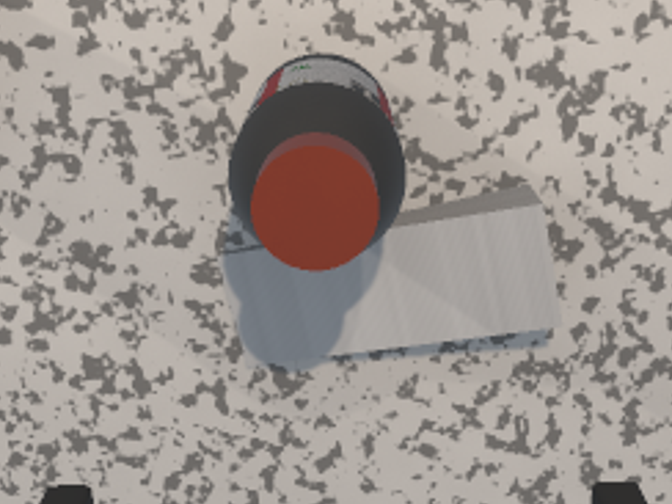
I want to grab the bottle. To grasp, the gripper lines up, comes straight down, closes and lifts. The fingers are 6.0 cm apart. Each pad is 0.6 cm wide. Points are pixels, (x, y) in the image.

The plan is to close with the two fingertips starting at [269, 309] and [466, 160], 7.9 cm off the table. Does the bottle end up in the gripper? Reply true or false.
false
